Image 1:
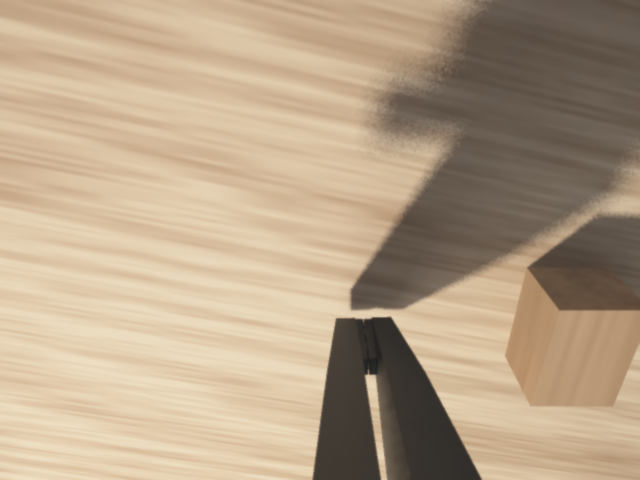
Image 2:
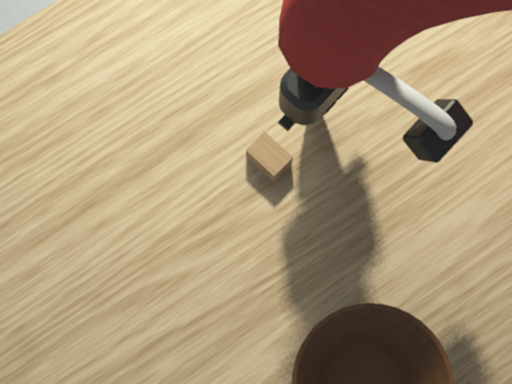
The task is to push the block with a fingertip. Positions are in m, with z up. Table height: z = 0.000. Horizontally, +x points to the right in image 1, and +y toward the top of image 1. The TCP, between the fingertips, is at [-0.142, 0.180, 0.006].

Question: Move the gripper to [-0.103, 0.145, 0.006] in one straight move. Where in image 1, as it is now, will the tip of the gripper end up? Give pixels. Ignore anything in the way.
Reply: [473, 409]

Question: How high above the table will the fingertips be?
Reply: 0.006 m

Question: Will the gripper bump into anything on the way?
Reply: No.
